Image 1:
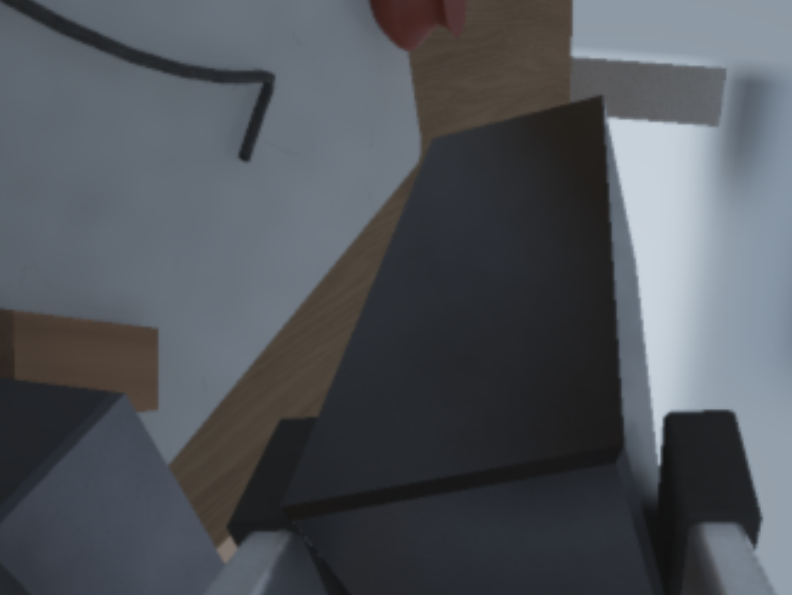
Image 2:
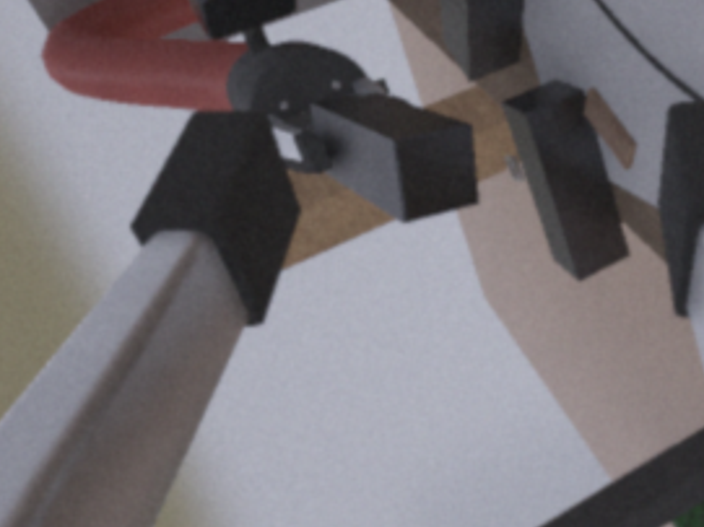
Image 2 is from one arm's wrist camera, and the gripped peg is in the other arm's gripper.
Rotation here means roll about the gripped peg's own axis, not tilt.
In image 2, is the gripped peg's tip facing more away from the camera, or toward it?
Toward

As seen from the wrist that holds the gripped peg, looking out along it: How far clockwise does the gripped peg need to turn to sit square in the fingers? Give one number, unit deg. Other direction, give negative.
12
